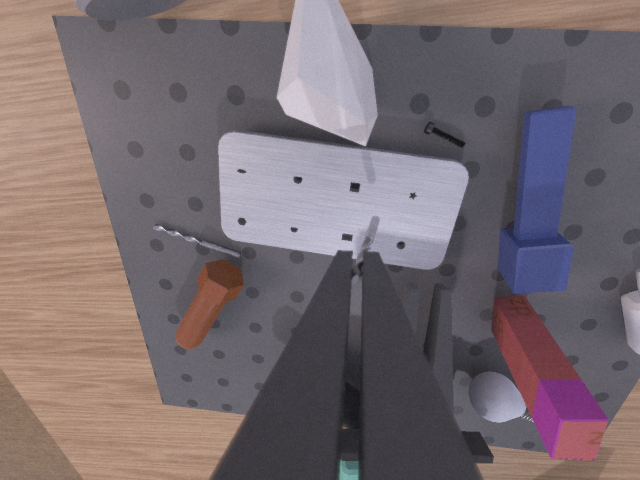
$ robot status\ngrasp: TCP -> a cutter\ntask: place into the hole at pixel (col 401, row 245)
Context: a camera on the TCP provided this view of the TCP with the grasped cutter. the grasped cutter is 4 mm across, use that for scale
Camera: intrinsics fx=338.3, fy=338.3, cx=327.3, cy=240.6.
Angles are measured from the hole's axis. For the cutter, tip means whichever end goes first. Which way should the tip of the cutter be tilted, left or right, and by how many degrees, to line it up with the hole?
Left, 8 degrees
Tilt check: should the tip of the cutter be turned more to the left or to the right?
left
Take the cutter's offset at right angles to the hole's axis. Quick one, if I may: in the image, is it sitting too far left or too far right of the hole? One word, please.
left
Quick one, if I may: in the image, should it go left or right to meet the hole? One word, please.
right
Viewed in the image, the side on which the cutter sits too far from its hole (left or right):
Left
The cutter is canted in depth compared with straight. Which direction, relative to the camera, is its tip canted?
Away from the camera
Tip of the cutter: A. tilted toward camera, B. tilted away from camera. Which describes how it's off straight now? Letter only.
B
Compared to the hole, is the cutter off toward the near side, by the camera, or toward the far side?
Toward the near side, 22.4 mm.
